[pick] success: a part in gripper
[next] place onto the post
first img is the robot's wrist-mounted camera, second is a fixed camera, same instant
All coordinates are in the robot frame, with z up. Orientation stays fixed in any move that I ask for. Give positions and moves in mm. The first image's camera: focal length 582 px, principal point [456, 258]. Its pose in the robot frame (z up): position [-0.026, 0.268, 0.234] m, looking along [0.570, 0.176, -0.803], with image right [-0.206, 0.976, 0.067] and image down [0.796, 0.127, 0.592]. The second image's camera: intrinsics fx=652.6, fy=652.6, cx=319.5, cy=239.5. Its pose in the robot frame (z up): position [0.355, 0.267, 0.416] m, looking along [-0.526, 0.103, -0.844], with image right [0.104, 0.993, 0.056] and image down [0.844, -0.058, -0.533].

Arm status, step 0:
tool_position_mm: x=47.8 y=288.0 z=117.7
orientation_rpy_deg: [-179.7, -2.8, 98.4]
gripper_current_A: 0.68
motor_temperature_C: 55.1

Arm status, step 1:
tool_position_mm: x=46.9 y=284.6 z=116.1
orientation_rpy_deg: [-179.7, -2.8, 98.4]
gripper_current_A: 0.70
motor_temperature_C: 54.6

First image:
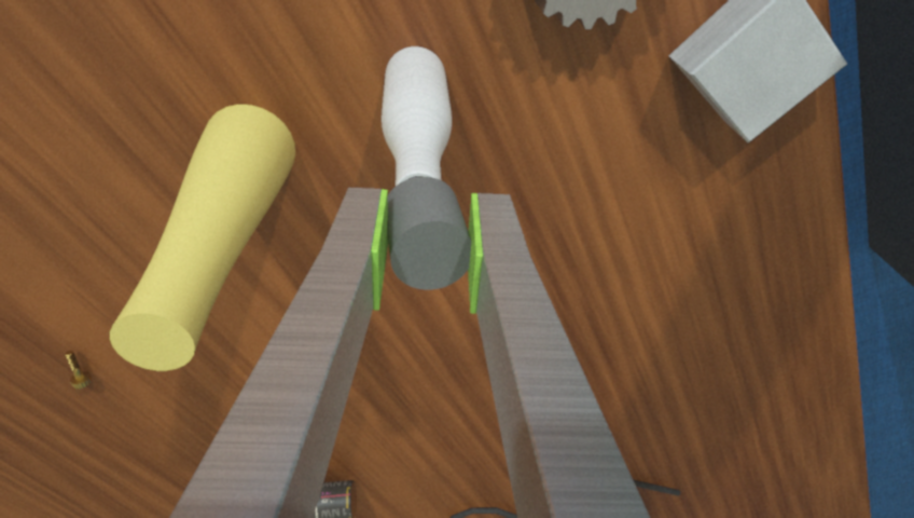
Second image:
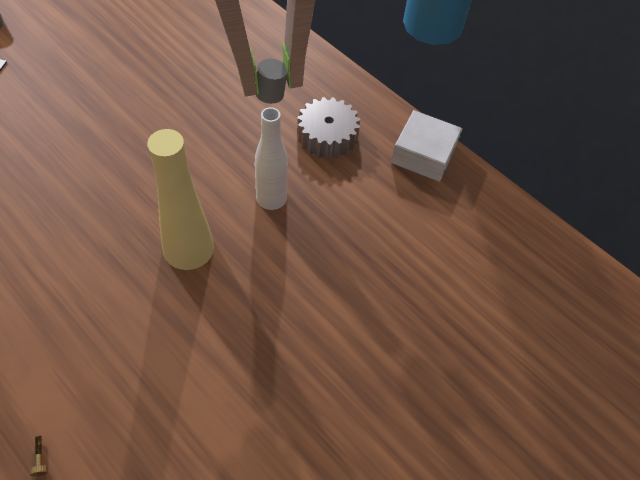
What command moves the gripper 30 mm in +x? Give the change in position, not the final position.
x=30.0 y=0.0 z=0.0
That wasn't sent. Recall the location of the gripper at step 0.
x=47.8 y=288.0 z=117.7
